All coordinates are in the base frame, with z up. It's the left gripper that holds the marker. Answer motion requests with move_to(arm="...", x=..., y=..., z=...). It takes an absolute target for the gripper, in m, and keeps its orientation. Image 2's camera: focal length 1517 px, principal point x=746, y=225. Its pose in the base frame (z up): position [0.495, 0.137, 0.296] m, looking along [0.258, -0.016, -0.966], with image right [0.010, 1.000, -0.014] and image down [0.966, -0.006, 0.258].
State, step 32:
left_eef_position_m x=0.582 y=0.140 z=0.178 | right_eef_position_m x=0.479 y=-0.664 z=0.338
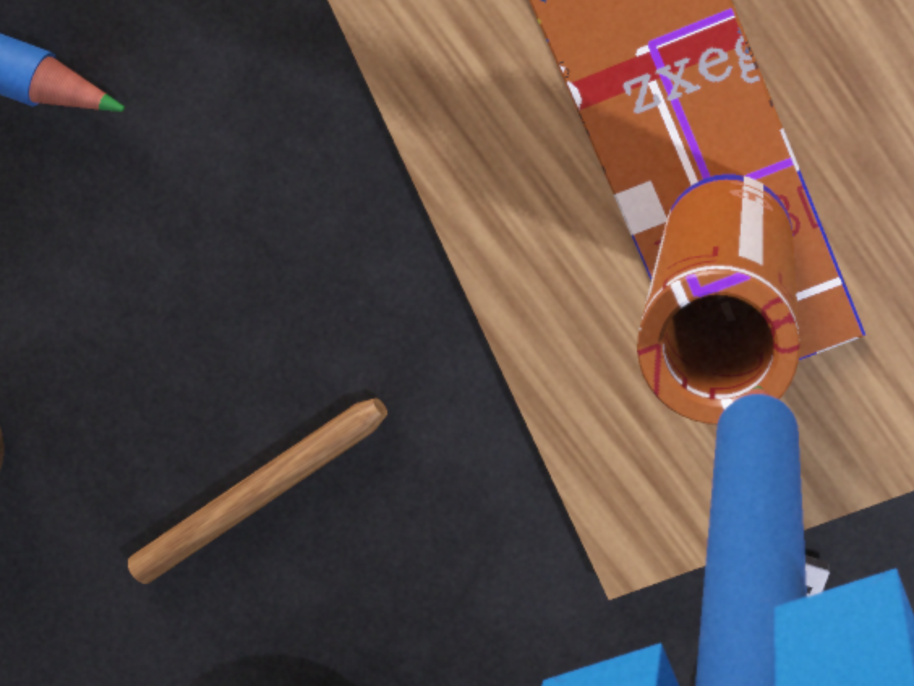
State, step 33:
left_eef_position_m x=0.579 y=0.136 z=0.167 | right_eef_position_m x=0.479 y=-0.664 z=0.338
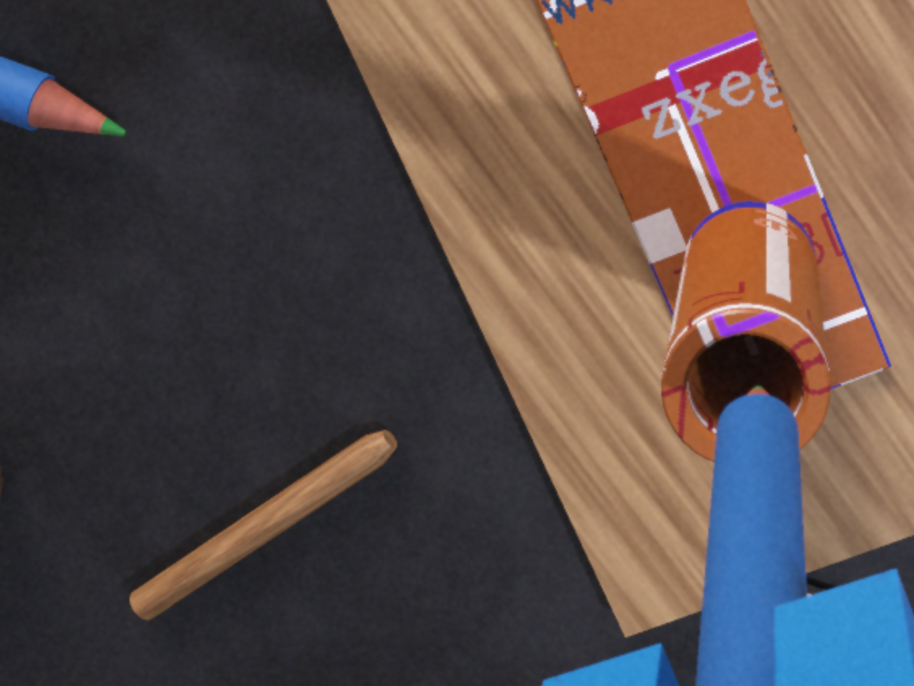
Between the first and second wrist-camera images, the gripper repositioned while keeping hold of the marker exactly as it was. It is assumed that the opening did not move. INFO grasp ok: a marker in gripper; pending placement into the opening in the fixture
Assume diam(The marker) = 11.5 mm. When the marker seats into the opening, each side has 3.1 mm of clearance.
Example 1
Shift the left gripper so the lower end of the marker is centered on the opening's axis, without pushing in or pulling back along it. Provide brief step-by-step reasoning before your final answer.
Now at x=0.579 y=0.136 z=0.167
Move by x=0.001 y=-0.002 z=0.000
x: 0.579 + 0.001 = 0.580
y: 0.136 - 0.002 = 0.134
z: 0.167 + 0.000 = 0.167
So: move_to(arm="left", x=0.580, y=0.134, z=0.167)
